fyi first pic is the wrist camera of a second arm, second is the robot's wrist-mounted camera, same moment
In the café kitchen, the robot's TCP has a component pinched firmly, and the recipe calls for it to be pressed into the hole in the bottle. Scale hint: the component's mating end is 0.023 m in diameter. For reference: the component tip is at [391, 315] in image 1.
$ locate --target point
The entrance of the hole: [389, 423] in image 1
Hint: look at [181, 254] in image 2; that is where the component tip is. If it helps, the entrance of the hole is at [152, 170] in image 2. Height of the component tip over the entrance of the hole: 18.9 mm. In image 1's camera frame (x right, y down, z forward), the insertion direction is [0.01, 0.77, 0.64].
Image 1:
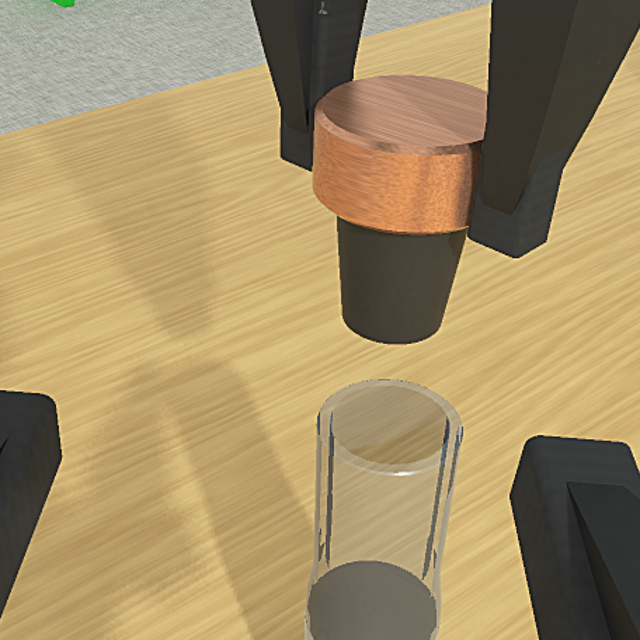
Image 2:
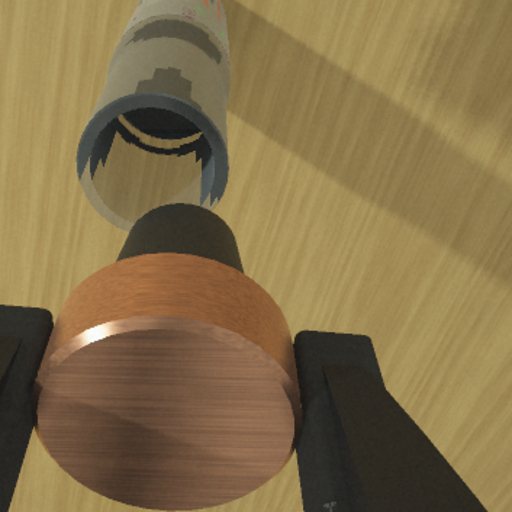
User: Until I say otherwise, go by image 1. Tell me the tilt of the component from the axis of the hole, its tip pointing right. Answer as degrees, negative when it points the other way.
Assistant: -1
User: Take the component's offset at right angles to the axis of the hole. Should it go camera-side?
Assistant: Yes.
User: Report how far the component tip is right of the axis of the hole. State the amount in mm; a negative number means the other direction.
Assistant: -1.4
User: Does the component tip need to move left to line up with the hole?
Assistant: No
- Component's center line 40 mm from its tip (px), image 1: [414, 108]
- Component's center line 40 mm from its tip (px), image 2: [164, 429]
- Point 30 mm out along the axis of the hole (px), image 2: [136, 249]
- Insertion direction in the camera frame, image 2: [0.06, -0.57, 0.82]
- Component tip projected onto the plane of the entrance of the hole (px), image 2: [185, 205]
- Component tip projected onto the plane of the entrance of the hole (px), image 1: [385, 392]
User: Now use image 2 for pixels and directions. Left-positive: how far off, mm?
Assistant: -7.1 mm
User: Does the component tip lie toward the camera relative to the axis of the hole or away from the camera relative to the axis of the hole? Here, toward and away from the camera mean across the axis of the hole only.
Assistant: Away
